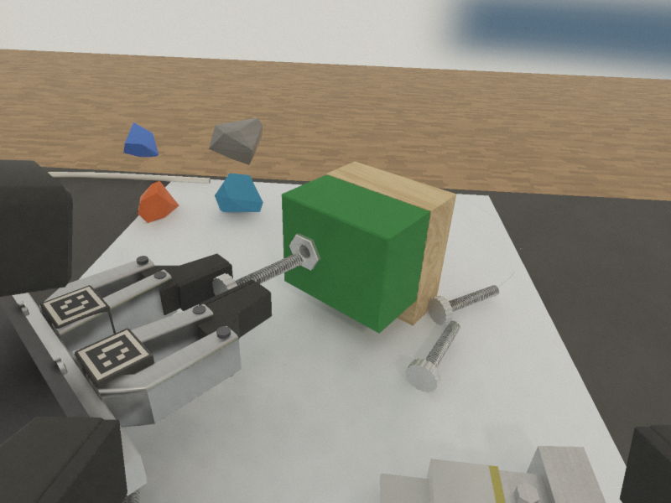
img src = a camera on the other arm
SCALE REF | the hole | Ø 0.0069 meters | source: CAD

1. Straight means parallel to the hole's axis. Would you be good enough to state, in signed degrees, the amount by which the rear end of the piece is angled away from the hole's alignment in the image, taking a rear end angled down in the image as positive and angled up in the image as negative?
-5°

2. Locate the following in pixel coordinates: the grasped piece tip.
[299, 258]

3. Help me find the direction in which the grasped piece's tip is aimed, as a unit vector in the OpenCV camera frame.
[0.71, -0.34, 0.62]

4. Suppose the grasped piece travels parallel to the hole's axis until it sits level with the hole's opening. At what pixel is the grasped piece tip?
[304, 255]

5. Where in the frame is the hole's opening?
[302, 252]

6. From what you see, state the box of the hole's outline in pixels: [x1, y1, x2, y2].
[297, 246, 308, 259]

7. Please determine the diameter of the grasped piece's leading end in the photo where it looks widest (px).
13 px

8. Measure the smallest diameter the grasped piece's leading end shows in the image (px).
7 px

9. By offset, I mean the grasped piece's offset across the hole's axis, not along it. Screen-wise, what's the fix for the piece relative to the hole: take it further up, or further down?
Take it further up on the screen.
